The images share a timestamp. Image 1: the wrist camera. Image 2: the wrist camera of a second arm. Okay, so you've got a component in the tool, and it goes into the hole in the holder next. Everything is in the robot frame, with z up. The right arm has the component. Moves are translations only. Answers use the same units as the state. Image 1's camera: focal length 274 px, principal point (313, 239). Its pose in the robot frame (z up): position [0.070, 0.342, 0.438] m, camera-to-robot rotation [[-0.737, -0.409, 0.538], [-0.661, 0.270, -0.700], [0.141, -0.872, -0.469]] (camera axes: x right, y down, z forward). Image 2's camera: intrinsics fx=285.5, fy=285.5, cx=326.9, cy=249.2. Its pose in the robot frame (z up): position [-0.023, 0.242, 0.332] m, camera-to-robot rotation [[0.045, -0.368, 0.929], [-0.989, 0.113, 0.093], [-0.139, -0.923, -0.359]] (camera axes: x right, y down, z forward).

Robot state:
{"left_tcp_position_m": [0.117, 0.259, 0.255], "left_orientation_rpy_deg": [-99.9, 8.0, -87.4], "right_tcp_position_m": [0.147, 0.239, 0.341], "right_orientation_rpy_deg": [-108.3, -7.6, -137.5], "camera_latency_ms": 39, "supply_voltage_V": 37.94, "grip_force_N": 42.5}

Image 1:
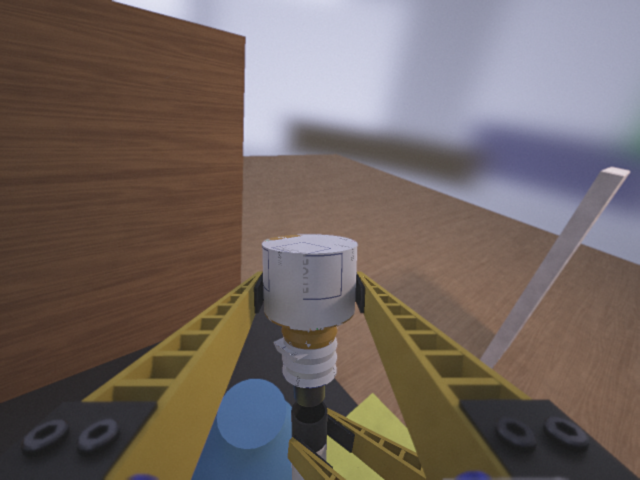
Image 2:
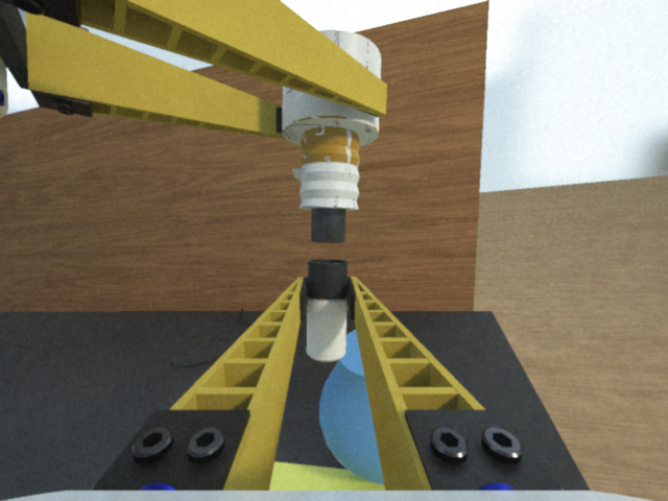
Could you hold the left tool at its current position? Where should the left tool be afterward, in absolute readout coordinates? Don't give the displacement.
[0.117, 0.259, 0.255]
